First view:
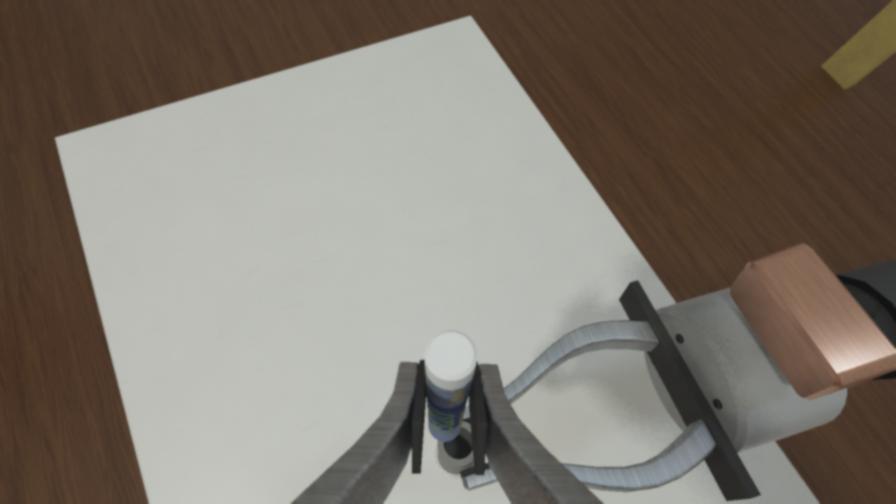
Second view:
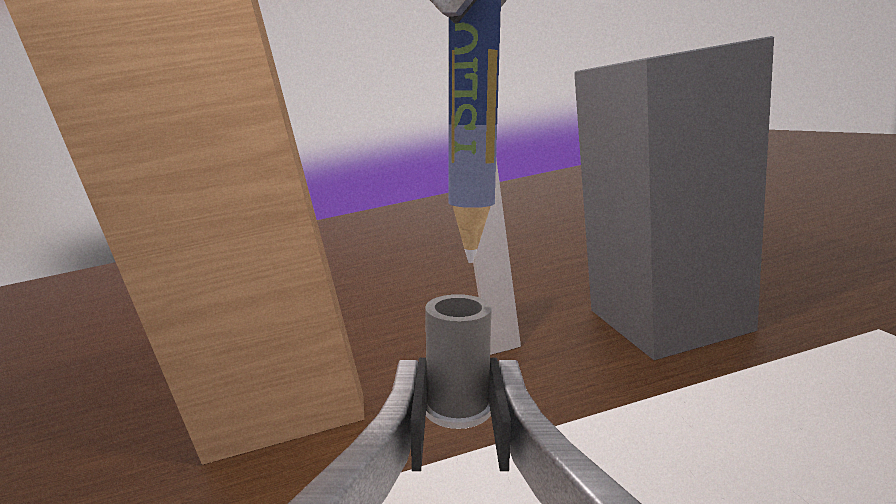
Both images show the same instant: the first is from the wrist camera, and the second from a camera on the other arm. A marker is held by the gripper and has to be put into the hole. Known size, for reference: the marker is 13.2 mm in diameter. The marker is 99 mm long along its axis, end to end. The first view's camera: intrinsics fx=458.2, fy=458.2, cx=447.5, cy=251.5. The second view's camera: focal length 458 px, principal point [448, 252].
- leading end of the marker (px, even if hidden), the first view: [443, 433]
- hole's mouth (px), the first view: [458, 442]
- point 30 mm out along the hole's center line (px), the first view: [461, 429]
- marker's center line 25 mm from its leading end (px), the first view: [444, 420]
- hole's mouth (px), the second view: [458, 306]
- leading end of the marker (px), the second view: [470, 262]
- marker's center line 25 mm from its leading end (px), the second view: [471, 178]
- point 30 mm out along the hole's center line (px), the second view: [459, 205]
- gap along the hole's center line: 12 mm
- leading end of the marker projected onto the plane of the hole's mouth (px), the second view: [470, 298]
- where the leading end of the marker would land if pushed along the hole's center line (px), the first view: [443, 438]
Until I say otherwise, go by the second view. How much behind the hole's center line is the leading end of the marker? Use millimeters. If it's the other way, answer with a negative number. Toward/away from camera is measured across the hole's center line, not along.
6
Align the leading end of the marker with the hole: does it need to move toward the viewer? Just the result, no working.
yes
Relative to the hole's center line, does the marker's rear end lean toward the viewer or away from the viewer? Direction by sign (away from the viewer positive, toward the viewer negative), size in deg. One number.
-0.5
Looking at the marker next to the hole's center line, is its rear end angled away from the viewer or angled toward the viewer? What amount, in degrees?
0.5° toward
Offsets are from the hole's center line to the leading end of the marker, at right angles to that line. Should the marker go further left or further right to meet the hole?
left
